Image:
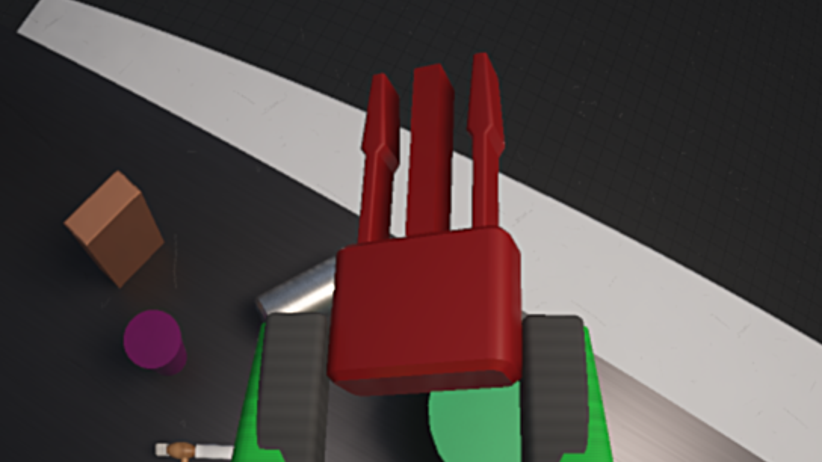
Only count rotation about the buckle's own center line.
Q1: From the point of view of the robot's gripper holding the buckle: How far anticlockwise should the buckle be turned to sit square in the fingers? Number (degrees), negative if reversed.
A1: -20
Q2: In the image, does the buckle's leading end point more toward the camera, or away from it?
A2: Away
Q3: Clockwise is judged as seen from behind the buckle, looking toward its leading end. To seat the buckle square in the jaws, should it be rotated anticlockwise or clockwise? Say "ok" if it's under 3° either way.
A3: Clockwise
